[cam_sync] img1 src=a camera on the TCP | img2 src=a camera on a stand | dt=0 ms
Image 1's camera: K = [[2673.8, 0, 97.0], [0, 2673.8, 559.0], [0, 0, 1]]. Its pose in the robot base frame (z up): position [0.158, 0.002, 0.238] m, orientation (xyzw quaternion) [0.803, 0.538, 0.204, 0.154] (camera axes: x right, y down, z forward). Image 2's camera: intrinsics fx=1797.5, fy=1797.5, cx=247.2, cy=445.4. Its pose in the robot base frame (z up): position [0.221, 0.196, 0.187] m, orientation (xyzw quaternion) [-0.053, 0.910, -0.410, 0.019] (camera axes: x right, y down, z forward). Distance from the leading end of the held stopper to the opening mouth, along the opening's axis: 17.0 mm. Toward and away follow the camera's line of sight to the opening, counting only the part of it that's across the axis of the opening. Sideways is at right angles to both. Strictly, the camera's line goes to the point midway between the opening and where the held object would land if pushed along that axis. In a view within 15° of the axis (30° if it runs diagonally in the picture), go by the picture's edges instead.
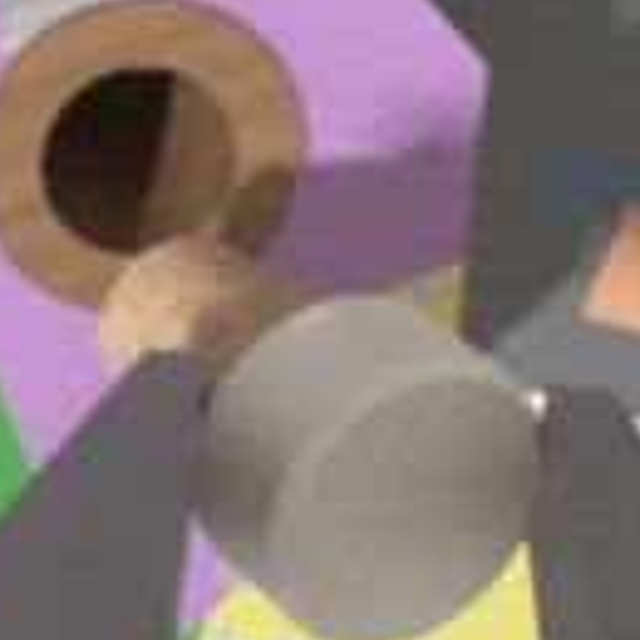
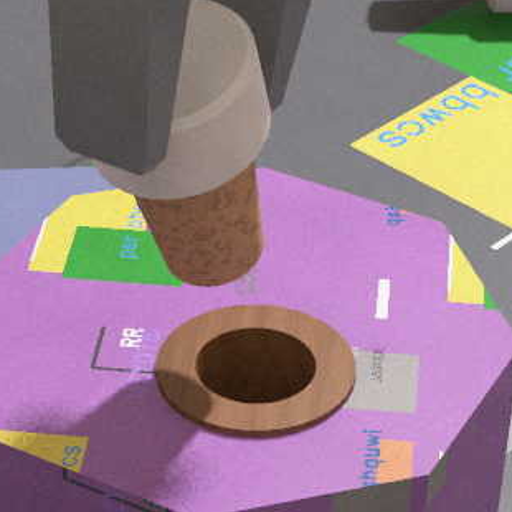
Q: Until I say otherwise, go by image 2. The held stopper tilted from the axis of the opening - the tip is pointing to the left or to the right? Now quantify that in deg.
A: right, 10 degrees

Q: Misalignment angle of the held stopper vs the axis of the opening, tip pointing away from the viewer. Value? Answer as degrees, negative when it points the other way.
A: 15

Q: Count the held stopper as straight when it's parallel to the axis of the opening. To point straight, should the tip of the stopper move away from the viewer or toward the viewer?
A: toward

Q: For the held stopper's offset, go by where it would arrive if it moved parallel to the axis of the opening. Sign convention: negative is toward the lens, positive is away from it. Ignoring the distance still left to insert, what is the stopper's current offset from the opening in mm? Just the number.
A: 2.9

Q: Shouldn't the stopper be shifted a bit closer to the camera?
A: Yes

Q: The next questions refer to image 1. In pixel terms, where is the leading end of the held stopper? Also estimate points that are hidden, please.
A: (176, 317)

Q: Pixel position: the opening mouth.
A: (139, 162)

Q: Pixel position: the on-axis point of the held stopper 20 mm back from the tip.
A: (313, 429)

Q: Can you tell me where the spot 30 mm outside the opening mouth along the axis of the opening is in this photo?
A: (213, 306)

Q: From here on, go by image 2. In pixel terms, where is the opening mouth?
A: (255, 364)

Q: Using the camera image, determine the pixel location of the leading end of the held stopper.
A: (213, 246)

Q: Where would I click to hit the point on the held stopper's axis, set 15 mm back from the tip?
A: (190, 167)

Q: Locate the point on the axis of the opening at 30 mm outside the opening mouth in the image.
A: (258, 172)

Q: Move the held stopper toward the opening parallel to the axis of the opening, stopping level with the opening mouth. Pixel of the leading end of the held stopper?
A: (214, 350)

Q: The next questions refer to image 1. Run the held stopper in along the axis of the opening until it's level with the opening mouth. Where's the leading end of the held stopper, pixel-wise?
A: (137, 236)
